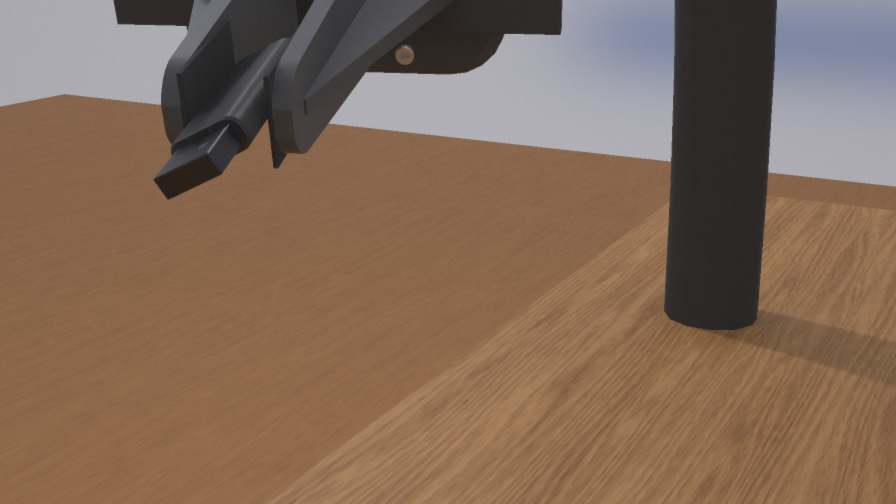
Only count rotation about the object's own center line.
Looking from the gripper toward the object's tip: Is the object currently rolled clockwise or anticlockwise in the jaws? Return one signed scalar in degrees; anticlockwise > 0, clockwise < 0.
-27.8
